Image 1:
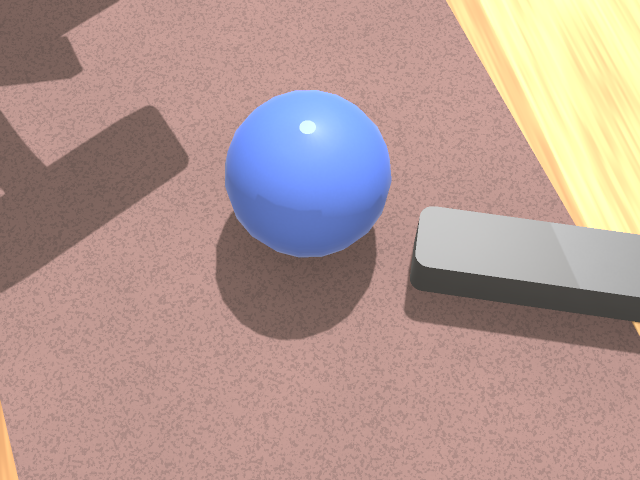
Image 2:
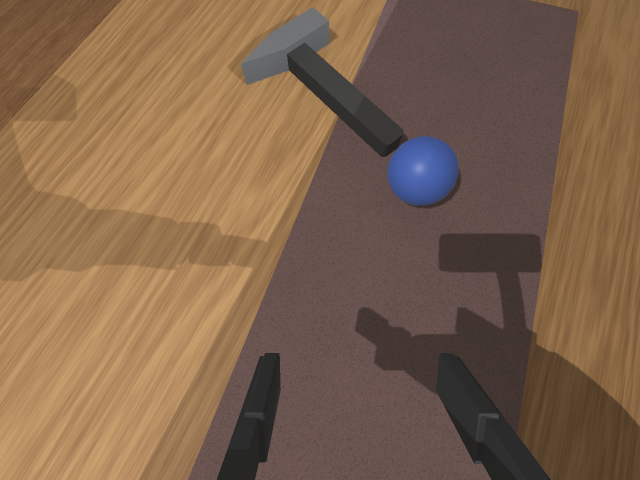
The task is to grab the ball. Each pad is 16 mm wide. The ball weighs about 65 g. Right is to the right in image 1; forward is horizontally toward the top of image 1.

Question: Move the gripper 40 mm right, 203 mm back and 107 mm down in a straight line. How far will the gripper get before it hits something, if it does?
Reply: About 185 mm
